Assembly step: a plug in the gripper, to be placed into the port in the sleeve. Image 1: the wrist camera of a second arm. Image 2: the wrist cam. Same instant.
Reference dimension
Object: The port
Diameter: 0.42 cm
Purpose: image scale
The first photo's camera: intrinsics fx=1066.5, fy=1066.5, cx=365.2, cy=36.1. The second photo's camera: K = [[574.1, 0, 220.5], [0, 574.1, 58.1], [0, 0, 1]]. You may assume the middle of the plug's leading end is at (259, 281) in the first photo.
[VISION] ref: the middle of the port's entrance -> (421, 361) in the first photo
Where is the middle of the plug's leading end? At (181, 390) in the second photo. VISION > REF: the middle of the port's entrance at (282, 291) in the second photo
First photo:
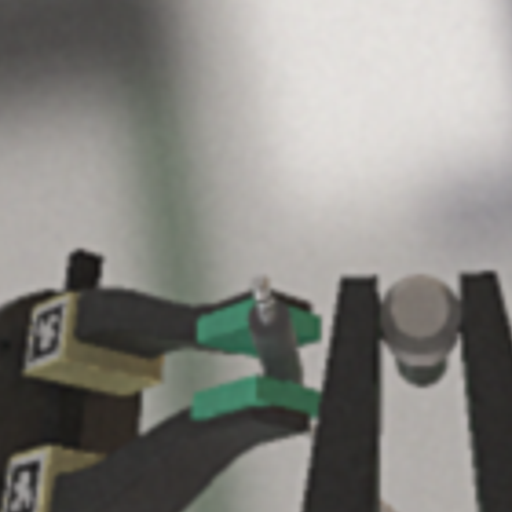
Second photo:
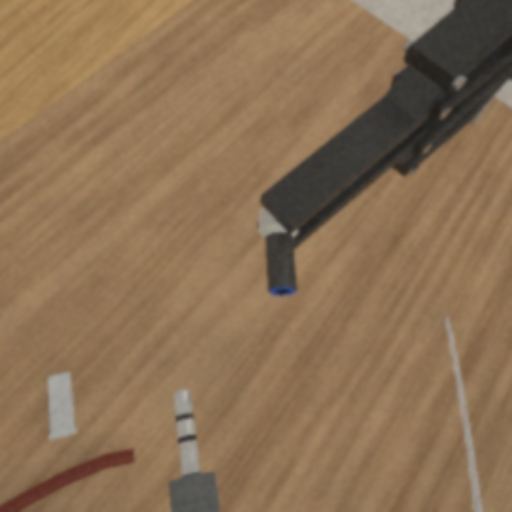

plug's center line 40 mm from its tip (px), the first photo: (284, 376)
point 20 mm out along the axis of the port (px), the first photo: (423, 395)
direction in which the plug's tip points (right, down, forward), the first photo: [-0.06, -0.68, -0.73]
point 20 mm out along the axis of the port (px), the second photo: (288, 375)
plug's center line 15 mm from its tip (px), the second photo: (192, 484)
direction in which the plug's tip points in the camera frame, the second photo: [-0.18, -0.75, 0.63]
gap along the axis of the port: 29 mm
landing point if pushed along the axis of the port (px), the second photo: (187, 246)
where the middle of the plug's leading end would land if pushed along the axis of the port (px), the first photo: (234, 220)
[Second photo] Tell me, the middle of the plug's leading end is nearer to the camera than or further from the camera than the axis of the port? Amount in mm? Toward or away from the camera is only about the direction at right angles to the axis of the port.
nearer, 31 mm
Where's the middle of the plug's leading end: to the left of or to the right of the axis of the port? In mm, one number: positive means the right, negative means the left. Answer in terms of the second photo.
-23
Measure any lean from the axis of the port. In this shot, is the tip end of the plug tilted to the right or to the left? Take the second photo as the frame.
It's tilted to the left.
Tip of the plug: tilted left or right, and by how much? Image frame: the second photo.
Left by 10°
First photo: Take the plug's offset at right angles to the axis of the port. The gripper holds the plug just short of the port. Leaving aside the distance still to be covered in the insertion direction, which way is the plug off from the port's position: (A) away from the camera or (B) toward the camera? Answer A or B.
A
